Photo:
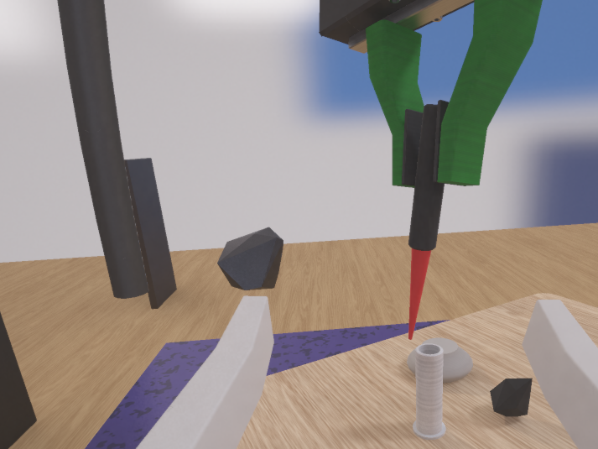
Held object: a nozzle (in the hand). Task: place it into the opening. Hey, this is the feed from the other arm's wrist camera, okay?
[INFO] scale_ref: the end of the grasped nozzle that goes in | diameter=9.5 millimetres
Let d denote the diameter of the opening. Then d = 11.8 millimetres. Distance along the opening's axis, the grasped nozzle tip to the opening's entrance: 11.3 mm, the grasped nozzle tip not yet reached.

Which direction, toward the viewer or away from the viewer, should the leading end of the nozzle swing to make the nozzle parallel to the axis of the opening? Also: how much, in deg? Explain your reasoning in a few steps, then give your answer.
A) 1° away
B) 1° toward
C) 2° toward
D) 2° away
If it were straight, the nozzle would be seen about 64° from end-on
It's seen about 62° from end-on
Its tail end leans 64 - 62 = 2° toward the viewer, so its leading end points away from the viewer
=> C
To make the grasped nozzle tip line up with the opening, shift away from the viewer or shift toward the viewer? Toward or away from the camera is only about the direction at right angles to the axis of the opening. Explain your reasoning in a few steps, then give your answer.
Leading end at (410, 338), opening at (429, 349)
Gap along the axis ≈ 11.3 mm
Pushed straight in, it lands at (410, 358)
Its miss has a component of 9.6 px toward the viewer
Scale that way ≈ 0.88 px/mm
Offset = 9.6 / 0.88 = 10.9 mm
=> Away
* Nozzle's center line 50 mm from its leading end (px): (422, 245)
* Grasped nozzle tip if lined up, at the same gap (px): (429, 330)
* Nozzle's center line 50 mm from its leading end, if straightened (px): (409, 243)
